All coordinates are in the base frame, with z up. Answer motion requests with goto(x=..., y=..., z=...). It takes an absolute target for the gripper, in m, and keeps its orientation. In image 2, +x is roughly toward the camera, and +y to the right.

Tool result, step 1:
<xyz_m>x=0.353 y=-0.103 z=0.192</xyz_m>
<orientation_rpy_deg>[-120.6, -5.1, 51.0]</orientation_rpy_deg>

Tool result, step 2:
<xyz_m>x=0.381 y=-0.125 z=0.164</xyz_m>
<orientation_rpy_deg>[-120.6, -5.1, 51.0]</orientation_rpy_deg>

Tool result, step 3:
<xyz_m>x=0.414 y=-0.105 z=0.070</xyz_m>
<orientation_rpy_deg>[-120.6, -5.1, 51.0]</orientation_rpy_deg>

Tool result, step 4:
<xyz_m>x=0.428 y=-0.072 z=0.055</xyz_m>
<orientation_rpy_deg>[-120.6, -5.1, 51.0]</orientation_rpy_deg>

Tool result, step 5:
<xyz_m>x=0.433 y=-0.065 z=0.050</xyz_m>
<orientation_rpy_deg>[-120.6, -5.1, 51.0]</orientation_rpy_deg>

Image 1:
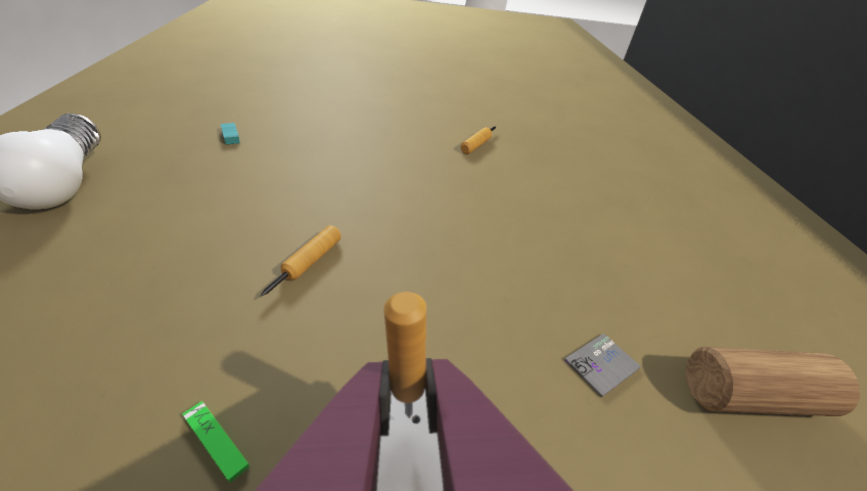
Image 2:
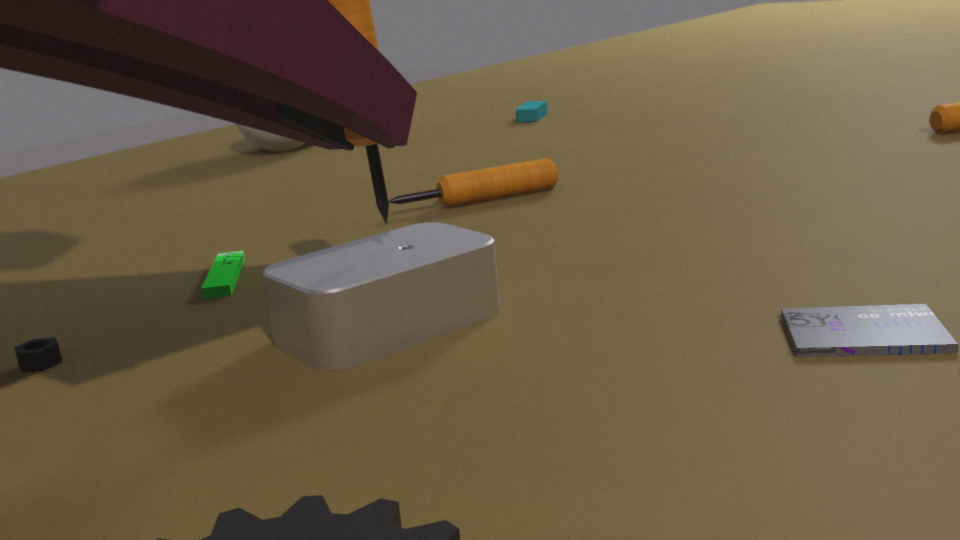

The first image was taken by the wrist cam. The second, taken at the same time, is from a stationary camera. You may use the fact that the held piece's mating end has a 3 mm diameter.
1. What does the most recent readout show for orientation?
[-120.6, -5.1, 51.0]
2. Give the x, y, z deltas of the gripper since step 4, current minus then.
x=0.005 y=0.007 z=-0.005
